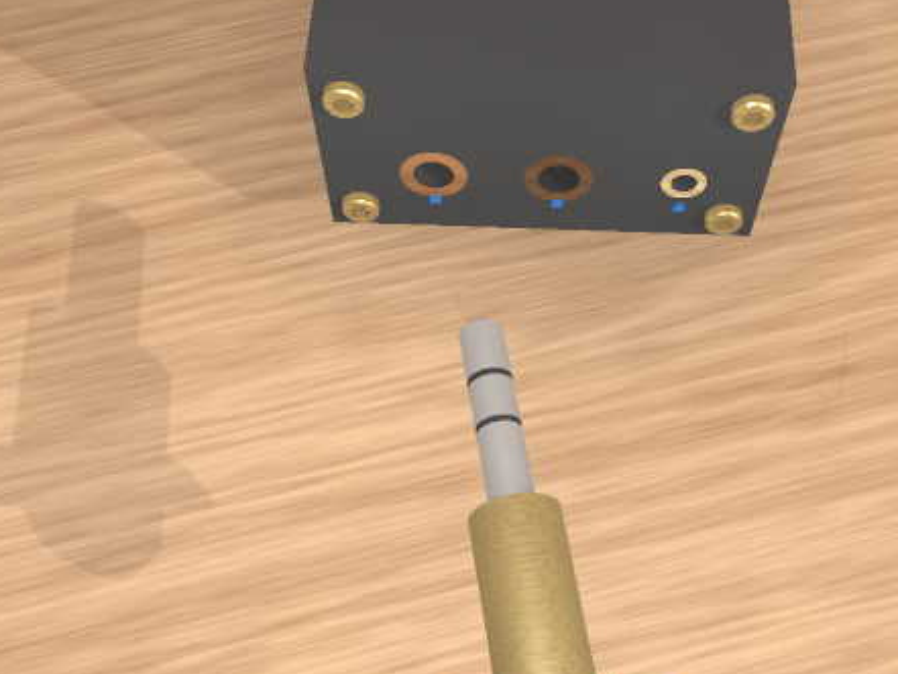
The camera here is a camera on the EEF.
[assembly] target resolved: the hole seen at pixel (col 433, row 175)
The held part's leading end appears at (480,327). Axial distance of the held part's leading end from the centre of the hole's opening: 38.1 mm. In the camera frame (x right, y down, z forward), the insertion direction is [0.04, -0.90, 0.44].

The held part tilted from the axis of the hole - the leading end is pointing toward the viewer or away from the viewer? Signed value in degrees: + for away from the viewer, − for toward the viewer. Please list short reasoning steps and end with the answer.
If it were straight, the held part would be seen about 58° from end-on
It's seen about 55° from end-on
Its rear end leans 58 - 55 = 3° toward the viewer, so its leading end points away from the viewer
=> 3
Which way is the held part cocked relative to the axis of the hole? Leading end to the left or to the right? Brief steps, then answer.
Leading end at (480,327)
30 mm back along its center line: (514,515)
If it were straight, that would be at (469,522)
The difference has a component of 44.2 px to the right
At about 7.65 px/mm, that's 44.2 / 7.65 = 5.8 mm
Its rear end leans asin(5.8 / 30) = 11° that way, so its leading end points to the left
=> Left
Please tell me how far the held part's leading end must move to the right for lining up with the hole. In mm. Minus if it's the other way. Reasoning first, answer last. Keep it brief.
Leading end at (480,327), hole at (433,175)
Gap along the axis ≈ 38.1 mm
Pushed straight in, it lands at (491,119)
Its miss has a component of 53.8 px to the right
Scale that way ≈ 6.22 px/mm
Offset = 53.8 / 6.22 = 8.6 mm
=> -8.6
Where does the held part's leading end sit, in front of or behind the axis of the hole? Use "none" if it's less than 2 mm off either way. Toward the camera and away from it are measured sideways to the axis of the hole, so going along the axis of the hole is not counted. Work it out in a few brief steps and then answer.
Leading end at (480,327), hole at (433,175)
Gap along the axis ≈ 38.1 mm
Pushed straight in, it lands at (491,119)
Its miss has a component of 60.0 px toward the viewer
Scale that way ≈ 4.12 px/mm
Offset = 60.0 / 4.12 = 14.6 mm
=> In front
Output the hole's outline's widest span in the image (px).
41
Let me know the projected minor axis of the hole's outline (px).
26
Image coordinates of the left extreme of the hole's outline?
(413,173)
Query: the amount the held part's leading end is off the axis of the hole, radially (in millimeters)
17.0
